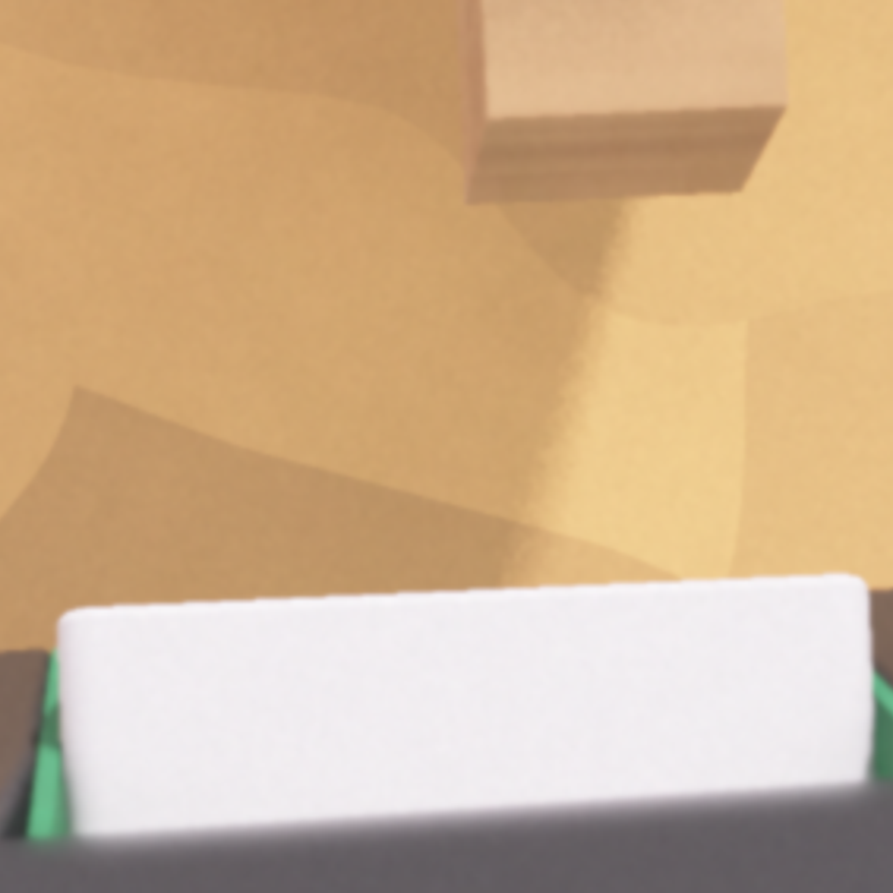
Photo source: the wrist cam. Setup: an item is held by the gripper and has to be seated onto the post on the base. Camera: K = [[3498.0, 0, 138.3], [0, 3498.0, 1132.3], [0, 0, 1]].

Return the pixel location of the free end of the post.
(619, 157)

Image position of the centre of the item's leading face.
(438, 656)

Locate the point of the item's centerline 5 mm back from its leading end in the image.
(443, 769)

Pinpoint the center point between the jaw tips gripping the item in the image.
(429, 749)

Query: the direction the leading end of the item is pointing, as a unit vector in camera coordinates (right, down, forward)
[-0.04, -1.00, 0.02]

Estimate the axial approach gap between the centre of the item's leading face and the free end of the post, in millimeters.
21.5

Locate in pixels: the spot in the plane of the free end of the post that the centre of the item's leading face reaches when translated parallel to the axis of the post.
(418, 170)

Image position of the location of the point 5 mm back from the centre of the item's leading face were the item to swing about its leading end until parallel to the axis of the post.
(443, 769)

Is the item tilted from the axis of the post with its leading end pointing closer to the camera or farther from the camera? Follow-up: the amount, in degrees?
0 degrees

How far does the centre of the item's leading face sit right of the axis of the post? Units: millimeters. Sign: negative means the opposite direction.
-8.8

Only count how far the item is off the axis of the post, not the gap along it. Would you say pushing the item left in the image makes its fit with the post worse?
Yes

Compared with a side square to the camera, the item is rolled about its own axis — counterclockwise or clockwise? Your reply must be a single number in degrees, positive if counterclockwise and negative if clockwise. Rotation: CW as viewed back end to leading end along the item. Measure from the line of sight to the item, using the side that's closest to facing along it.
-4
